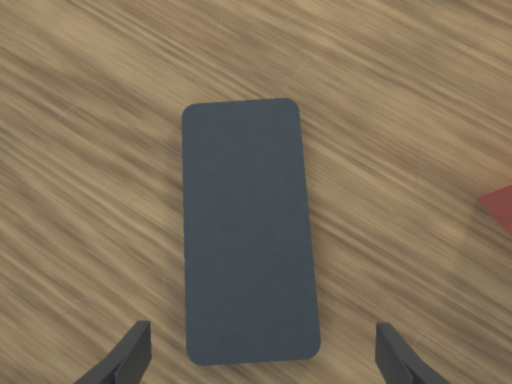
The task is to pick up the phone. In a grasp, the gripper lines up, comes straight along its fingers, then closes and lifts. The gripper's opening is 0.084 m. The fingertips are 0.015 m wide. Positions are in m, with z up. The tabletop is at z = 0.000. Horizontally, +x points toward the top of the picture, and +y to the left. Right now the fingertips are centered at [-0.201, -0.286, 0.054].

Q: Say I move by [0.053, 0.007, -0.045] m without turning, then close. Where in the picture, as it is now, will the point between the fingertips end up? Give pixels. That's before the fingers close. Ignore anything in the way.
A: [248, 218]

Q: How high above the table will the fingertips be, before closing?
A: 0.008 m

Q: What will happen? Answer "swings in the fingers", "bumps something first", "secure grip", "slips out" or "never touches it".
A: secure grip
